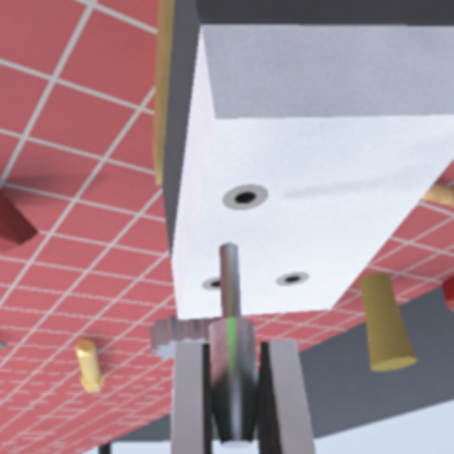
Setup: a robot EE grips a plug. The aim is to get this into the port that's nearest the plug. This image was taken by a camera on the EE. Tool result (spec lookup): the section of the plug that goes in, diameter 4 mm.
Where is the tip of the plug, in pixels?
(228, 245)

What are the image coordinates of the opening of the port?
(245, 197)

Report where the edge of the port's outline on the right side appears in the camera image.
(256, 195)

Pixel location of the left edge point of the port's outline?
(234, 199)

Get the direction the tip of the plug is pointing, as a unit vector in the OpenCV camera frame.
[-0.02, -0.92, 0.38]

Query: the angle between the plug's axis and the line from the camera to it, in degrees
58 degrees

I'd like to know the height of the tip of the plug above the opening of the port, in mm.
10.3 mm

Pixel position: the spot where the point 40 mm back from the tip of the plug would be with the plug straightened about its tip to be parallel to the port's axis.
(257, 443)

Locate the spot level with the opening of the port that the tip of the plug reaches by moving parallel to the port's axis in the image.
(222, 201)

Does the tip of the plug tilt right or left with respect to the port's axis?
Right

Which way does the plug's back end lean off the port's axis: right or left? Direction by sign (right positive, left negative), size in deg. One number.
-5
